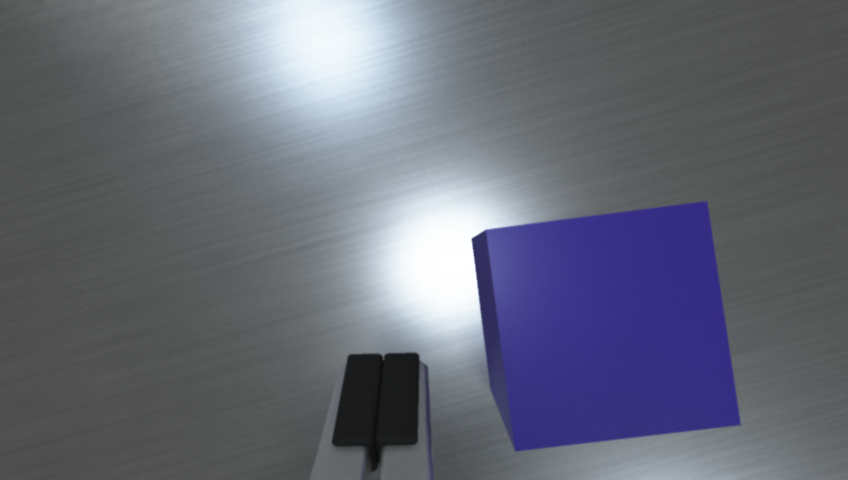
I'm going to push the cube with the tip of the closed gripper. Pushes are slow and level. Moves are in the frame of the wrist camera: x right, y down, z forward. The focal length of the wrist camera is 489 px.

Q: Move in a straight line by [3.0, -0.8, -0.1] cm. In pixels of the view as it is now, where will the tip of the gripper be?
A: [551, 323]

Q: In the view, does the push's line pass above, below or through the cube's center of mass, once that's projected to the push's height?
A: Through it

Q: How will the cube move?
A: It slides along with almost no turn.

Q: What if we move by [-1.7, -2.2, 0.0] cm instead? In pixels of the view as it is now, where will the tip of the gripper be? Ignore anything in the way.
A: [290, 243]

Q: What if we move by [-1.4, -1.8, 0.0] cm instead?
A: [307, 265]

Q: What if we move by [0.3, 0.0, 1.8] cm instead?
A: [406, 346]

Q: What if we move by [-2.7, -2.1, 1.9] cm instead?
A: [266, 251]
